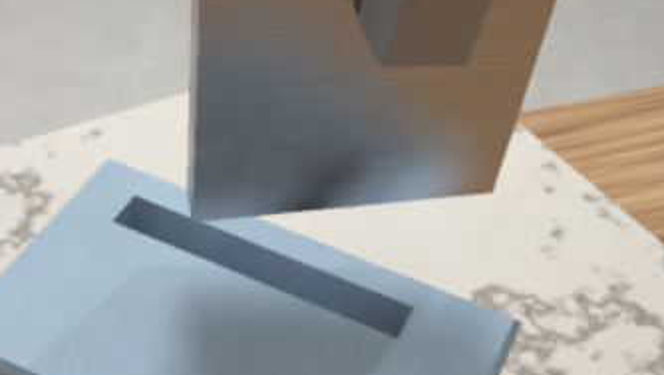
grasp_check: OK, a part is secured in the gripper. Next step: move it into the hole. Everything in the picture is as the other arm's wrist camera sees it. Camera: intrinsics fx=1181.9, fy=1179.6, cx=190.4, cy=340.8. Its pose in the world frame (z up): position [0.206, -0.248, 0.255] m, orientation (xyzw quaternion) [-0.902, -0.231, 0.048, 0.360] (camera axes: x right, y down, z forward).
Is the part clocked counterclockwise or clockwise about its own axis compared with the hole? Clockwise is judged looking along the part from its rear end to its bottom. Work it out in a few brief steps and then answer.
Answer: Across its bottom, its midline runs from (189, 209) to (486, 180)
Matched to the hole, that would run from (204, 142) to (485, 249)
So it's rolled about 36° counterclockwise
Final answer: Counterclockwise
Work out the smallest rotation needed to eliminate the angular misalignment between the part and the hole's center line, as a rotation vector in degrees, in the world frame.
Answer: [-7, 0, 0]
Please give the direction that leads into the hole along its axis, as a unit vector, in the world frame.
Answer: [0.00, 0.00, -1.00]
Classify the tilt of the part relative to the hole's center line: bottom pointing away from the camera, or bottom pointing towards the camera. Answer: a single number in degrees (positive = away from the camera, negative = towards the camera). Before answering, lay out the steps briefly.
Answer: Bottom at (340, 194)
20 mm back along its center line: (360, 80)
If it were straight, that would be at (368, 68)
The difference has a component of 11.8 px towards the camera
At about 4.72 px/mm, that's 11.8 / 4.72 = 2.5 mm
Its rear end leans asin(2.5 / 20) = 7° that way, so its bottom points away from the camera
Final answer: 7
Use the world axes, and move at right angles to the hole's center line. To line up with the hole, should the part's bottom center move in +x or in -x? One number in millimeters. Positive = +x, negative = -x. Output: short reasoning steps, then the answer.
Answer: Move right ≈ -8.7 mm, along [0.96, 0.27, 0.00]
Move away from the camera ≈ -7.7 mm, along [-0.27, 0.96, 0.00]
x: -8.7 × 0.96 + -7.7 × -0.27 = -6.3 mm
Final answer: -6.3
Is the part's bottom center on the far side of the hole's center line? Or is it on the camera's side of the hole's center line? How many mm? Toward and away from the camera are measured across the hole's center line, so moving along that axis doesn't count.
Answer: Far side, 7.7 mm
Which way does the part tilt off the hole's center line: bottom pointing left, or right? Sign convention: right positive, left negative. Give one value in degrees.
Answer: 2
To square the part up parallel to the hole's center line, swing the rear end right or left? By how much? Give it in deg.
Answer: Right, 2°
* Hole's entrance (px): (260, 263)
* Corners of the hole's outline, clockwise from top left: (134, 195), (414, 307), (397, 338), (111, 221)
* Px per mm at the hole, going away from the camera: 5.1
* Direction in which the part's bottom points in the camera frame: [-0.02, 0.58, 0.81]
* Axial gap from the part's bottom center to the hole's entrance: 8.0 mm
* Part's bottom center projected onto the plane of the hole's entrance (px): (330, 238)
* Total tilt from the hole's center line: 7°
